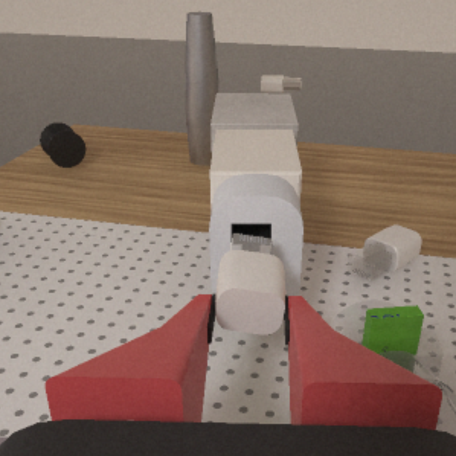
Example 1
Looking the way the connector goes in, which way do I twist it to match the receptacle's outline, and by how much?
Counterclockwise, 9.1°

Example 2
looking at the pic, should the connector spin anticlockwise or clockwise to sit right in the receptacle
anticlockwise
